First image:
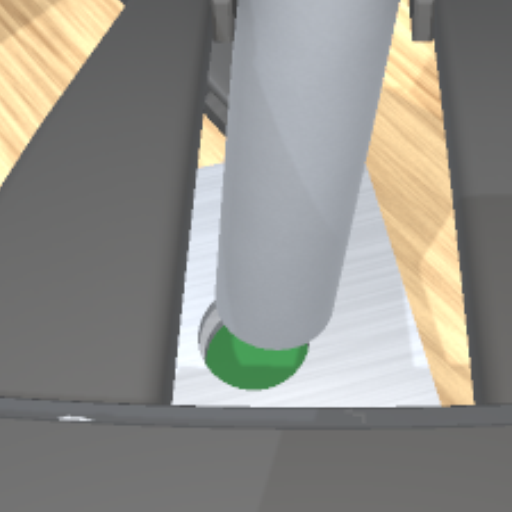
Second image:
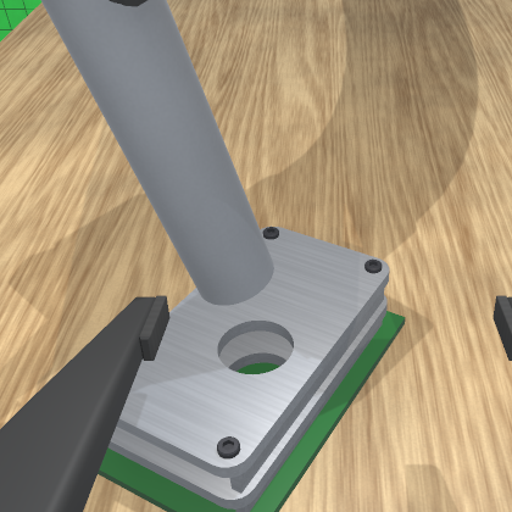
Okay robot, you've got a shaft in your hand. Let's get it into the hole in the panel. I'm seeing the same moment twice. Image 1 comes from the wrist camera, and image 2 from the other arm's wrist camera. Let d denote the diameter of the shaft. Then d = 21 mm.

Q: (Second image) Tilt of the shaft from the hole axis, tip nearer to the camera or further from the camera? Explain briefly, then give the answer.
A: If it were straight, the shaft would be seen about 52° from end-on
It's seen about 50° from end-on
Its back end leans 52 - 50 = 2° nearer to the camera, so its tip points further from the camera
Answer: Further
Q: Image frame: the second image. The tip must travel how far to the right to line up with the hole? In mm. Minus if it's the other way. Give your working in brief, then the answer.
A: Tip at x=235, y=275, hole at x=255, y=346
Gap along the axis ≈ 23.2 mm
Pushed straight in, it lands at x=243, y=338
Its miss has a component of 10.8 px to the left
Scale that way ≈ 3.54 px/mm
Offset = 10.8 / 3.54 = 3.1 mm
Answer: 3.1
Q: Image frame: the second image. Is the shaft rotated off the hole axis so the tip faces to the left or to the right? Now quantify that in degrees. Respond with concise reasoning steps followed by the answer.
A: Tip at x=235, y=275
50 mm back along its center line: x=157, y=110
If it were straight, that would be at x=212, y=94
The difference has a component of 56.3 px to the left
At about 4.77 px/mm, that's 56.3 / 4.77 = 11.8 mm
Its back end leans asin(11.8 / 50) = 14° that way, so its tip points to the right
Answer: 14° right
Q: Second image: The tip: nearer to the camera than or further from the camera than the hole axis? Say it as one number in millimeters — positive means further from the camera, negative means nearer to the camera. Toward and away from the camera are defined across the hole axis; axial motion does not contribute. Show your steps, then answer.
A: The second image: tip at x=235, y=275, hole at x=255, y=346
The first image: tip at x=274, y=298, hole at x=253, y=336
Let g be the gap along the axis, d the offset away from the second image's camera, and s the offset to the right in the second image
s ≈ -3.1 mm
In the second image it looks 19.0 mm out along the axis: 0.71 g + 0.7 d + 0.01 s = 19.0
In the first image it looks 6.2 mm out along the axis: 0.29 g - 0.7 d - 0.65 s = 6.2
Solving: g = 23.2 mm, d = 3.6 mm
Answer: 3.6
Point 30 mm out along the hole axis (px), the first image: x=245, y=286
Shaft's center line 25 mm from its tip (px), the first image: x=286, y=218
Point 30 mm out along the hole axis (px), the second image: x=246, y=262
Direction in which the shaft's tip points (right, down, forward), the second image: [0.23, 0.68, 0.70]
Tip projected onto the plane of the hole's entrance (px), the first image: x=278, y=335
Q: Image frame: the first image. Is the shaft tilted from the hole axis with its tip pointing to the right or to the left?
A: Left
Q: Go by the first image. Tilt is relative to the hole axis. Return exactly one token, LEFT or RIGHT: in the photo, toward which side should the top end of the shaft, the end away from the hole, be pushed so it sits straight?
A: LEFT
